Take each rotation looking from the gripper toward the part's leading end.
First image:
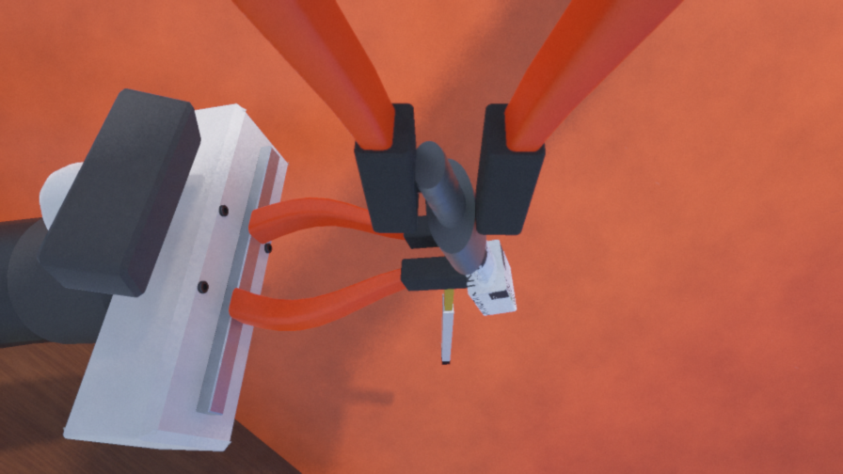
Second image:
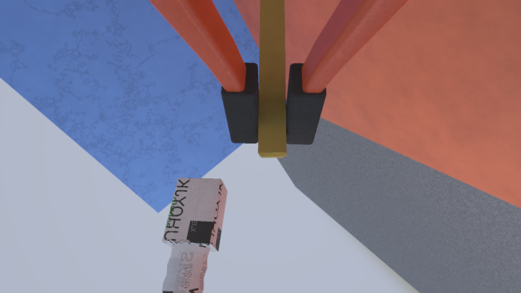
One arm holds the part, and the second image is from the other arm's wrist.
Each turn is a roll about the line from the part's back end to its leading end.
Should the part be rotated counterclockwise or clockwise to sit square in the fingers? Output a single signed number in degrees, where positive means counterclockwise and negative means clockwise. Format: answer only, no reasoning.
-6

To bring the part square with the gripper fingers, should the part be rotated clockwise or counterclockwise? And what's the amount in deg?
6 degrees clockwise
